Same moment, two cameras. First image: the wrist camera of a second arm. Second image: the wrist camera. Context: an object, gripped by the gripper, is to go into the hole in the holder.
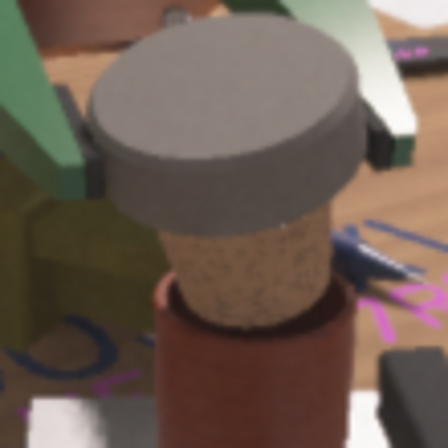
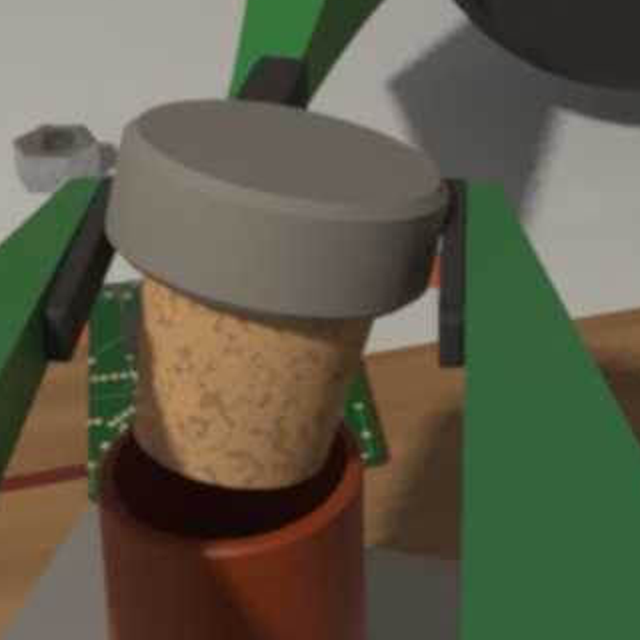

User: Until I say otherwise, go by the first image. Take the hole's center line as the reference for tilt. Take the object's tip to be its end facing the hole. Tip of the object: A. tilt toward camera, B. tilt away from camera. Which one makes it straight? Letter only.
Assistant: A
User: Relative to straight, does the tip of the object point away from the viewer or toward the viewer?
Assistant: away
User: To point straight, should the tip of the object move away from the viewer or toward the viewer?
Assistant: toward
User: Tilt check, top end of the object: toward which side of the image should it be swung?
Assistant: Right
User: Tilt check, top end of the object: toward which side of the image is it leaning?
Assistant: Left
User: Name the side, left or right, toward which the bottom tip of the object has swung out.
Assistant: right
